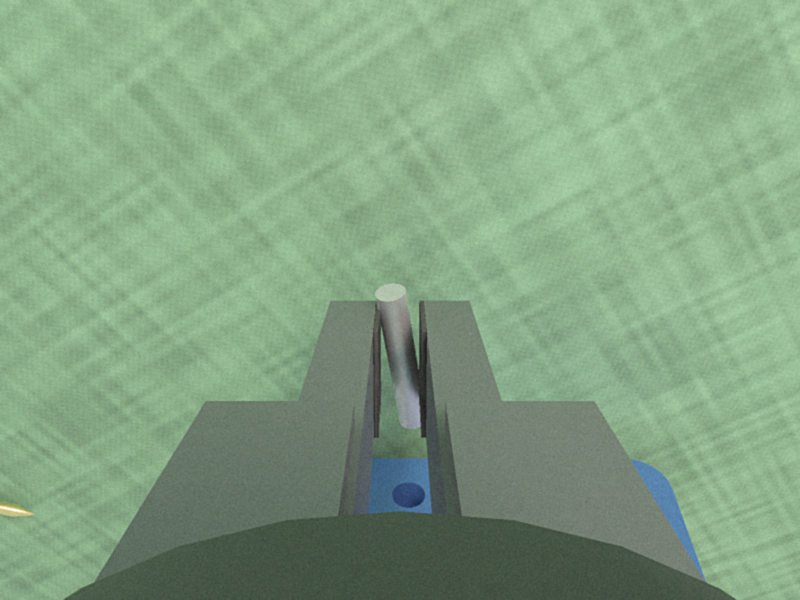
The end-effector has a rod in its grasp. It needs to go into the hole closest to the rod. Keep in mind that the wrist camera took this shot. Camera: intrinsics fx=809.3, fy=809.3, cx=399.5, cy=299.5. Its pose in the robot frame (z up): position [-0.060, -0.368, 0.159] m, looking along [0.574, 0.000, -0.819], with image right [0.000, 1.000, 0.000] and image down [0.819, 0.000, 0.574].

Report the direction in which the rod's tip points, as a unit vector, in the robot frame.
[0.99, 0.14, 0.00]
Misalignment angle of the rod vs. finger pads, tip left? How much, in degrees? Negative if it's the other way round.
-8
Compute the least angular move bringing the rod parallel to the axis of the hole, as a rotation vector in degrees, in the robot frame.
[0, 0, -8]
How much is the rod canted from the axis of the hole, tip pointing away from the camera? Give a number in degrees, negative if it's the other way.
0
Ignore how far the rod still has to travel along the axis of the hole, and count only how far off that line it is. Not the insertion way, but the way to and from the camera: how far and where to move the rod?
3 mm farther from the camera
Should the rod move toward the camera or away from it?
away
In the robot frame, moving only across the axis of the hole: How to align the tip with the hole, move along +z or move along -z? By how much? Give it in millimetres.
-z, 3 mm
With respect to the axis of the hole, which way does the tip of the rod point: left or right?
right
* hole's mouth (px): (408, 494)
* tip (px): (413, 419)
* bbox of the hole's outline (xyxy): [392, 482, 425, 507]
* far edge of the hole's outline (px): (408, 482)
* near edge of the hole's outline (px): (408, 507)
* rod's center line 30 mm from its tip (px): (393, 312)
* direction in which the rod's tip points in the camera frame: [0.14, 0.81, 0.56]
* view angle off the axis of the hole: 41 deg
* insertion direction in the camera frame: [0.00, 0.82, 0.57]
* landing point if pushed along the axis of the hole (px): (412, 503)
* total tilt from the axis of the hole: 8 deg
